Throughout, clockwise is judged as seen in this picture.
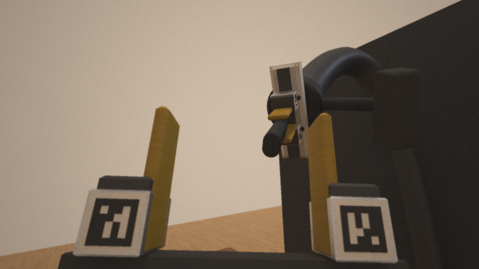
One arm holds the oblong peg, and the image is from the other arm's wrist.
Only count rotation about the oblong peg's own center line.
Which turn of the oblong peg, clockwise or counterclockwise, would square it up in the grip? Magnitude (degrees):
14 deg counterclockwise
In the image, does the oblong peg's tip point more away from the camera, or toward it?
toward
